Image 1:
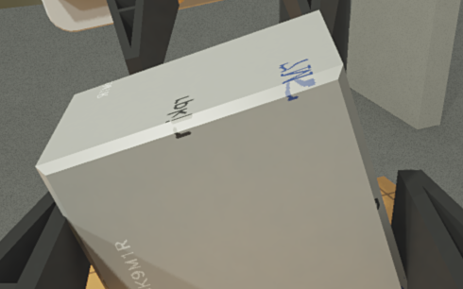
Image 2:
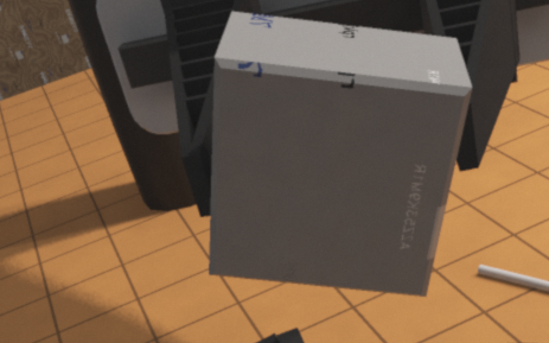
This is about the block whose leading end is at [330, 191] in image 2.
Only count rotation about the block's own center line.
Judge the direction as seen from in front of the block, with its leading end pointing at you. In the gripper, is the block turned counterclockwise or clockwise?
Clockwise
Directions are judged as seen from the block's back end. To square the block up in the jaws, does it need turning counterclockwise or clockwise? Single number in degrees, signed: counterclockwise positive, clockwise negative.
-18
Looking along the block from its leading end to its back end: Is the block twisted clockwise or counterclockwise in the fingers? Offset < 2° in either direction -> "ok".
Clockwise
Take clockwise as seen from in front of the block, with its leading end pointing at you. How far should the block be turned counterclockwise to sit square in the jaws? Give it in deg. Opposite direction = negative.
18
